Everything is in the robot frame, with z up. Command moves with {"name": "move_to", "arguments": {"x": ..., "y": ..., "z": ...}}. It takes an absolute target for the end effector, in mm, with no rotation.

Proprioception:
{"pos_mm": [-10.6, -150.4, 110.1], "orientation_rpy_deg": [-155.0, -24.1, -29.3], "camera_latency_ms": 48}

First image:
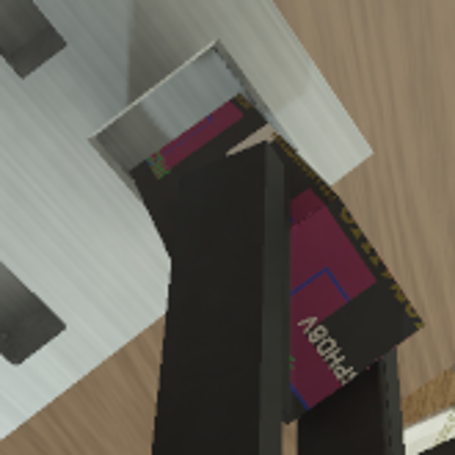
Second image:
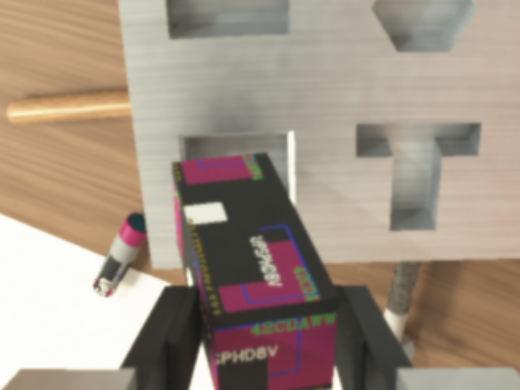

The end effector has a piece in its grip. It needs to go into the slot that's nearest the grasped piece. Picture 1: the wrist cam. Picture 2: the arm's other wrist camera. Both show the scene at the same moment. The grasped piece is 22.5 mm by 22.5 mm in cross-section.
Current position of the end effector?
[-10.6, -150.4, 110.1]
